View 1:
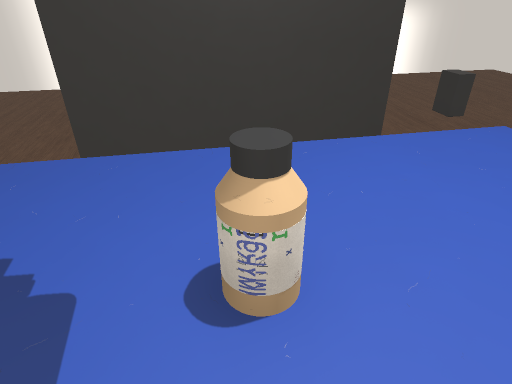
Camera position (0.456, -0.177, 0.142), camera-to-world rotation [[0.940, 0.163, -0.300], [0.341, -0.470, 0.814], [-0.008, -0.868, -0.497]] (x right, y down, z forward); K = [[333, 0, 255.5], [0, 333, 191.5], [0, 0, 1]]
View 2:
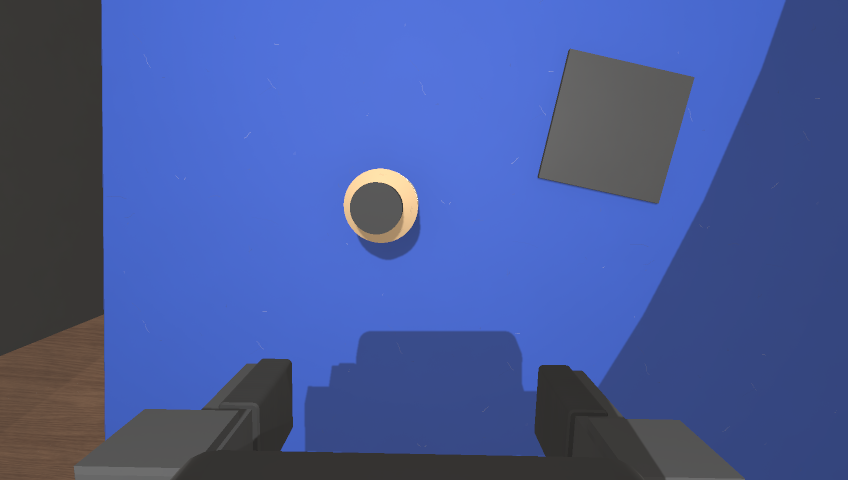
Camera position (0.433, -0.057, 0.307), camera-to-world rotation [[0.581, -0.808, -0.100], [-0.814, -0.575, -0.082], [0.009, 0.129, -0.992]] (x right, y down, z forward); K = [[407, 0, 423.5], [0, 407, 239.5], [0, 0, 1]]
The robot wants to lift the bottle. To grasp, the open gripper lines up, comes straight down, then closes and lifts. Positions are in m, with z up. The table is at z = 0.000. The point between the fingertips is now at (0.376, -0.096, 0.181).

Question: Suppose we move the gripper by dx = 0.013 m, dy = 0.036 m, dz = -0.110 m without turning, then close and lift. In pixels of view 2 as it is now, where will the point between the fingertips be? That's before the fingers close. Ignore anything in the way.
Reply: (379, 251)

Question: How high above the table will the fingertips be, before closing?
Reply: 0.071 m

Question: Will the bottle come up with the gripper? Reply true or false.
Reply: false

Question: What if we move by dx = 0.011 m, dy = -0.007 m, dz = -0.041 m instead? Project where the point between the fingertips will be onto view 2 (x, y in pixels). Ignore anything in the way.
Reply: (443, 337)

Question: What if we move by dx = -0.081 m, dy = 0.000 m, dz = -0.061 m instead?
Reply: (322, 459)

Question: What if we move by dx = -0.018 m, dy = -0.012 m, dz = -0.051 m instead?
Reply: (415, 384)

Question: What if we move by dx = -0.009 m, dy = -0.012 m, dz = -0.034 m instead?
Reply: (426, 386)

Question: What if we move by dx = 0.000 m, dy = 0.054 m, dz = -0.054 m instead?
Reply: (317, 270)

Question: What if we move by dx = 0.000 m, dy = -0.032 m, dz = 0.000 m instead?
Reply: (493, 449)

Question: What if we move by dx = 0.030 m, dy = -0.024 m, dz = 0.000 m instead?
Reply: (527, 366)
